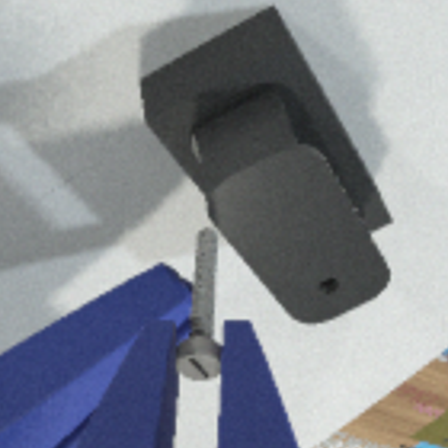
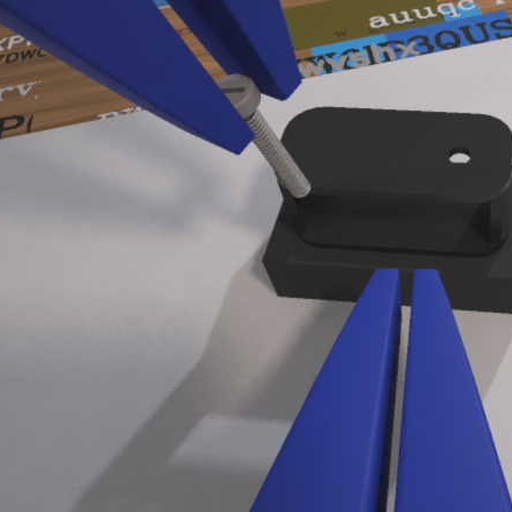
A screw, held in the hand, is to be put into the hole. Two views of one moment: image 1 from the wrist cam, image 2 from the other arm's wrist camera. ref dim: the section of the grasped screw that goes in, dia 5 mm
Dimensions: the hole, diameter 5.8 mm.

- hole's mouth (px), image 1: (329, 286)
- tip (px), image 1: (208, 235)
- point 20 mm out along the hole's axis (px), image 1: (350, 346)
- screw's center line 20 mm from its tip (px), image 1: (203, 298)
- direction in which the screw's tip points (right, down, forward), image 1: [0.00, -0.63, 0.78]
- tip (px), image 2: (301, 189)
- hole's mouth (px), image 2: (459, 155)
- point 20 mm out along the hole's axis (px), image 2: (457, 97)
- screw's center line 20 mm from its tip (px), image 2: (268, 143)
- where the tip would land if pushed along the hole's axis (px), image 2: (302, 193)
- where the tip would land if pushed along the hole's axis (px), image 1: (206, 230)
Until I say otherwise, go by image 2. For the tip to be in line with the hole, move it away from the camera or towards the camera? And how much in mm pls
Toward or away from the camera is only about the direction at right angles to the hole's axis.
3.8 mm away
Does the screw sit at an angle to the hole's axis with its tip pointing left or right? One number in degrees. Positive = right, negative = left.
10
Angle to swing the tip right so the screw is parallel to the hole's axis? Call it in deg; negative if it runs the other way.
-10
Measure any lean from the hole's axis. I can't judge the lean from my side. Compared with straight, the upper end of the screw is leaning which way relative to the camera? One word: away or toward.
toward
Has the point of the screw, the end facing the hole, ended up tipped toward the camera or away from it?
Away from it
